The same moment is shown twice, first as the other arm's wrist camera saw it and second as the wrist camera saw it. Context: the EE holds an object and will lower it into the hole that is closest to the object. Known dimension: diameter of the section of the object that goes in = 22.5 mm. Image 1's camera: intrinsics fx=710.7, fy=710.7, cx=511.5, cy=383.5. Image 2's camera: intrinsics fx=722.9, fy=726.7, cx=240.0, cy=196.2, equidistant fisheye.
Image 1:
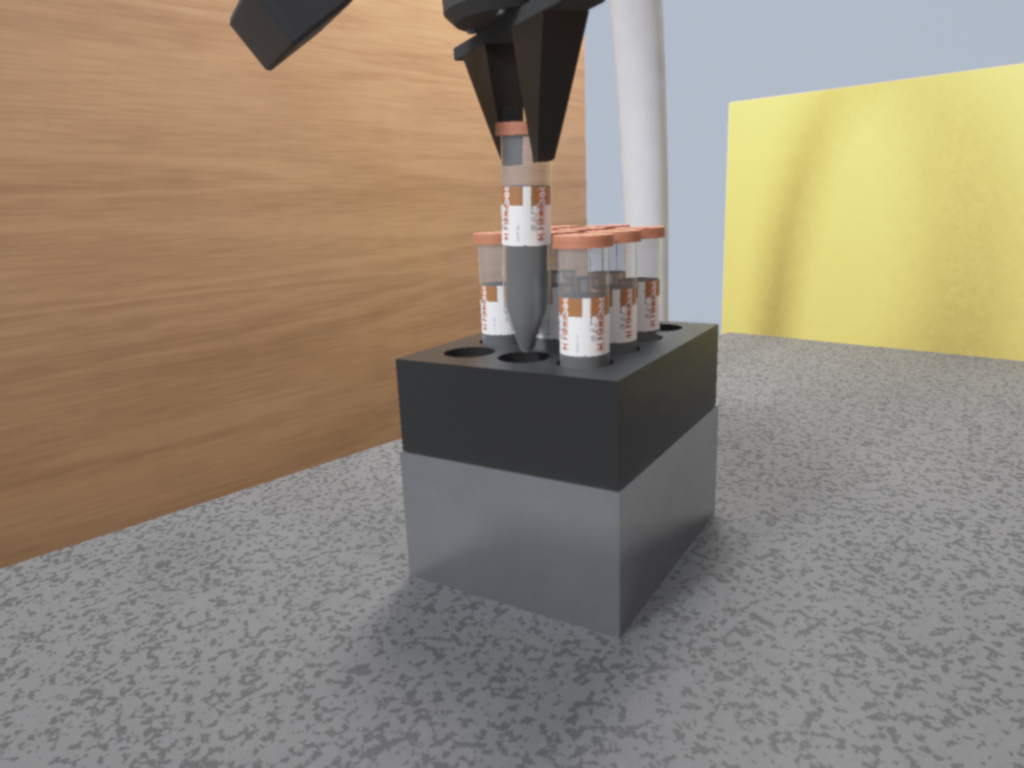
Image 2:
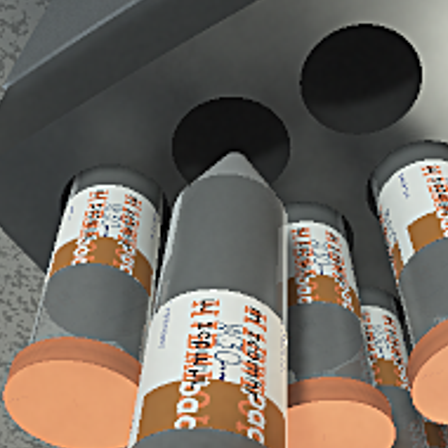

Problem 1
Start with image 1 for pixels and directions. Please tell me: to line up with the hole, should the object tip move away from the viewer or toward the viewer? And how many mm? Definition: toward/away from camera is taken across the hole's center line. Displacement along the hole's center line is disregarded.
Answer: 1.7 mm toward
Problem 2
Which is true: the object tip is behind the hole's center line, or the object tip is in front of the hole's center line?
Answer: behind
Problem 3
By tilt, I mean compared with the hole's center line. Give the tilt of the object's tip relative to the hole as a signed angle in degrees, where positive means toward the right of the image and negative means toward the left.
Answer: -2°
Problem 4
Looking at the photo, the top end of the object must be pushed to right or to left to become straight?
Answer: left
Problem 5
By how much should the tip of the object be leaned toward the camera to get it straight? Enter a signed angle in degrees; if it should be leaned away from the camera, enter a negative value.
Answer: 3°
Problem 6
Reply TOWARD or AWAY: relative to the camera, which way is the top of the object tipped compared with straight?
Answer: TOWARD
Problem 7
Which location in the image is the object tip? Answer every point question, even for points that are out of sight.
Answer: (527, 350)
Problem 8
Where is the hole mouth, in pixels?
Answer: (524, 356)
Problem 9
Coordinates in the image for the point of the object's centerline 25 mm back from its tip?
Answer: (526, 299)
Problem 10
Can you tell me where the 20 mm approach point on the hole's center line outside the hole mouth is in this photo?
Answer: (522, 315)
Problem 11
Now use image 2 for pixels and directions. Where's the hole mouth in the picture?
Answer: (231, 149)
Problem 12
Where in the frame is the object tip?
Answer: (235, 163)
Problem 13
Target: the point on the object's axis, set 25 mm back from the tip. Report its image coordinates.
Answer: (227, 236)
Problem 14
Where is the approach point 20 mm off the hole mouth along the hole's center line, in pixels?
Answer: (231, 204)
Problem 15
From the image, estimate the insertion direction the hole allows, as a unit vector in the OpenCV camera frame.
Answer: [-0.01, -0.59, 0.80]
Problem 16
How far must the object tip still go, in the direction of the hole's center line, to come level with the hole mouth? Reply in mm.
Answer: 2.6 mm
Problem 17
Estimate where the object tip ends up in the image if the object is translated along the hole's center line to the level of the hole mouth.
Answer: (234, 157)
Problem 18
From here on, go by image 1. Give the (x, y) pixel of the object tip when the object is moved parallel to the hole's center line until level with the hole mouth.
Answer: (527, 356)
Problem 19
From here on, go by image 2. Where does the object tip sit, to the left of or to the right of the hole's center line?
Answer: right
